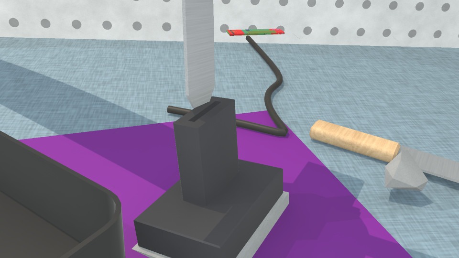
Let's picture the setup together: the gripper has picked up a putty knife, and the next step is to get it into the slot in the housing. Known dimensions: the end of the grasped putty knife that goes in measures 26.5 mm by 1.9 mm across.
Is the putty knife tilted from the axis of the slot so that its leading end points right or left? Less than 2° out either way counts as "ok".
left
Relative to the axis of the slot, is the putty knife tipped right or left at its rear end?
right
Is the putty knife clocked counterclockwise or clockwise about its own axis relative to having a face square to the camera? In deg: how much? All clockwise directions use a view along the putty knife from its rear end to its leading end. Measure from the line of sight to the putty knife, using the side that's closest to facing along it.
32.6° clockwise
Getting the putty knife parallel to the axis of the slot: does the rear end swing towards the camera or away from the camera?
towards
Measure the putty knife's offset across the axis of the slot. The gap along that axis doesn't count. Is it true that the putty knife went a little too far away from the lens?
Yes
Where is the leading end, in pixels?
(201, 104)
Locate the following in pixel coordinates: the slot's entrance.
(205, 110)
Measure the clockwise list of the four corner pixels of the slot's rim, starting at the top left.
(188, 120), (215, 101), (221, 101), (194, 121)
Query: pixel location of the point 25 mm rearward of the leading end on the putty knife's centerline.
(200, 58)
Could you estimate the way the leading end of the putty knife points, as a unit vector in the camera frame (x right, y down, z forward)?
[0.01, 0.95, 0.31]
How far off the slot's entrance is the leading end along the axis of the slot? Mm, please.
3 mm
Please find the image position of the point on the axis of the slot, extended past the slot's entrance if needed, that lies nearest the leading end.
(205, 106)
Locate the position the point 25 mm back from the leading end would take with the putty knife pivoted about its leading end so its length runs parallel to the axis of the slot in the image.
(197, 60)
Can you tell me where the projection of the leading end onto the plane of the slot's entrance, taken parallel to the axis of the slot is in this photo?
(201, 108)
